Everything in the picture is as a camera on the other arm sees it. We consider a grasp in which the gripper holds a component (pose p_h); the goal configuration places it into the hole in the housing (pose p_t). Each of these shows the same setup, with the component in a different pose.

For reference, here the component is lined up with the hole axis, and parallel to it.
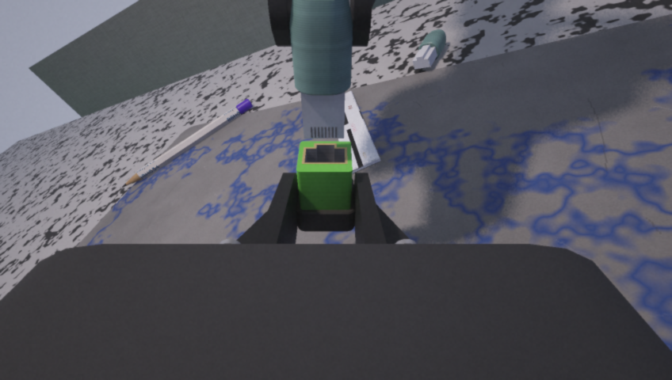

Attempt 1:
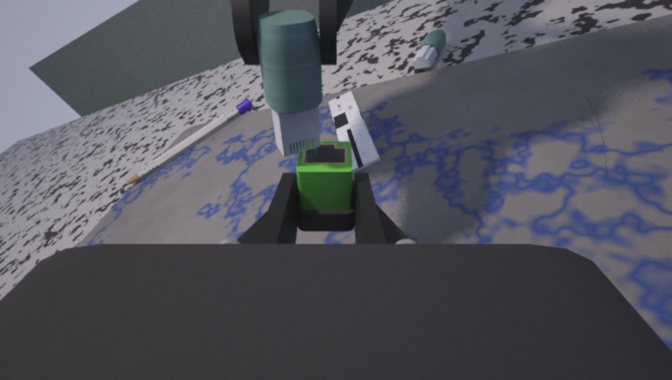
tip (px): (298, 146)
